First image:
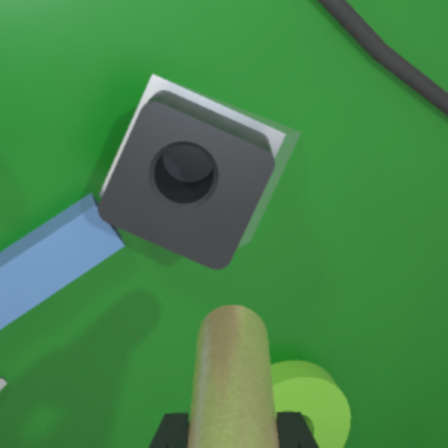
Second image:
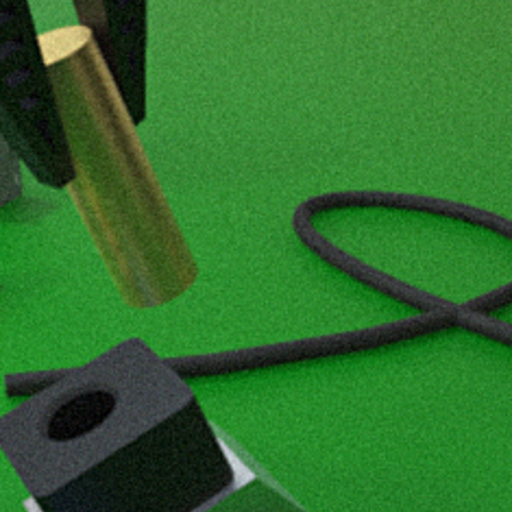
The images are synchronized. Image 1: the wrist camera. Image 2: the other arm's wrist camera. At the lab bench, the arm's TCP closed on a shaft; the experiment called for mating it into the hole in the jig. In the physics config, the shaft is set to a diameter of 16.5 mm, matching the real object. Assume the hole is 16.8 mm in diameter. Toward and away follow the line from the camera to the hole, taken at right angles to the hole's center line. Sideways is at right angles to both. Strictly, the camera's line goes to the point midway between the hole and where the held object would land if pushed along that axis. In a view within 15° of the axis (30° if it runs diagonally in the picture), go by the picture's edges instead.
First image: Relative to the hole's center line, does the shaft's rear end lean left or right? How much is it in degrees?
0°
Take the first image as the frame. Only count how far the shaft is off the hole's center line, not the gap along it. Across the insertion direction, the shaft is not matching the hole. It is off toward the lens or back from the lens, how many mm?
Back from the lens, 29.7 mm.
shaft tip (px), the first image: (232, 338)
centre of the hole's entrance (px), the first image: (183, 175)
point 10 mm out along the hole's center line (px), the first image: (180, 185)
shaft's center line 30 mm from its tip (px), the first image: (233, 418)
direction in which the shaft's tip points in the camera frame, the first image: [0.01, -0.13, 0.99]
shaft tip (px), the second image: (160, 282)
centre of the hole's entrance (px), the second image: (78, 411)
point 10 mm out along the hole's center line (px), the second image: (59, 378)
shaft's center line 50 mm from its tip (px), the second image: (58, 68)
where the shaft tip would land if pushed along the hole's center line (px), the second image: (214, 391)
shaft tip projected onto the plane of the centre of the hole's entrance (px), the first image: (232, 284)
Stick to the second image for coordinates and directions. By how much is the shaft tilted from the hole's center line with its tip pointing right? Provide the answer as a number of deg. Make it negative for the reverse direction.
-1
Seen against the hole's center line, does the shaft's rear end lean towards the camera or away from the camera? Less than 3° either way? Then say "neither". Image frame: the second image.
neither
